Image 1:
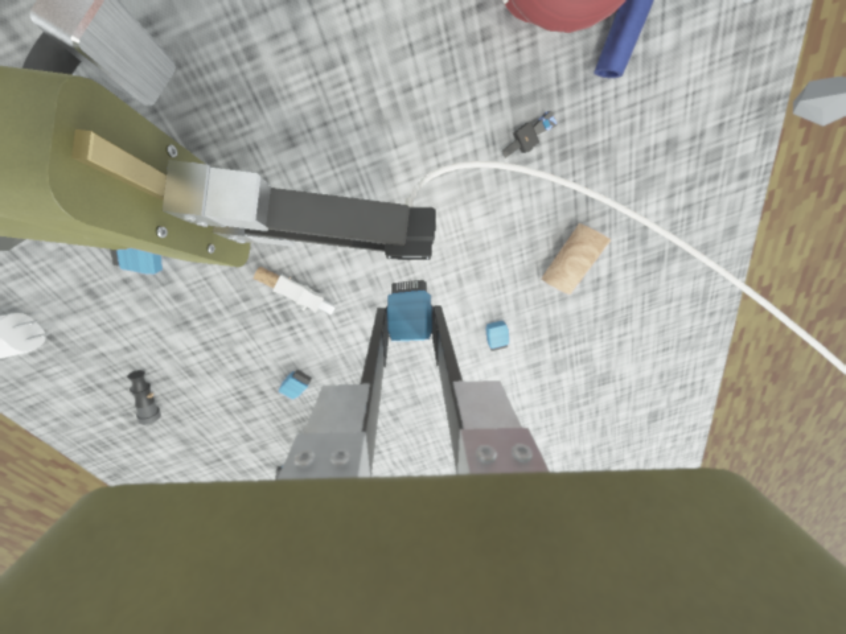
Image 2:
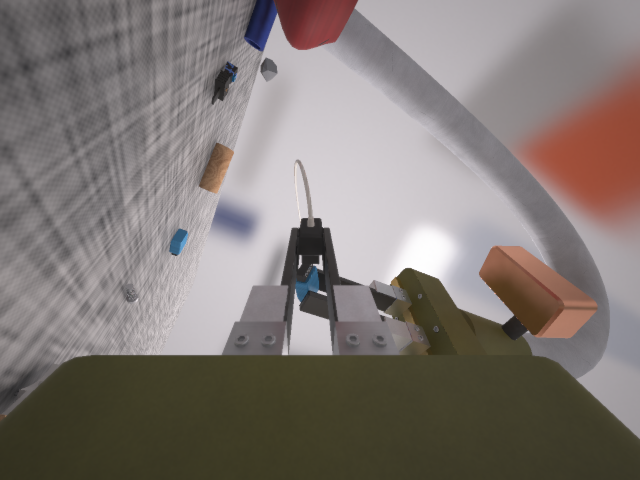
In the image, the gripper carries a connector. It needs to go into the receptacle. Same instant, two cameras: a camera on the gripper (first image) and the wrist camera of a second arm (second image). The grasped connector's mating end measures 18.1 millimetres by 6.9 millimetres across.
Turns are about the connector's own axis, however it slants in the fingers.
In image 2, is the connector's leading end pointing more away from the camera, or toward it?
Toward

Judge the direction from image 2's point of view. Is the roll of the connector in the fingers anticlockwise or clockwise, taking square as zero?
Clockwise
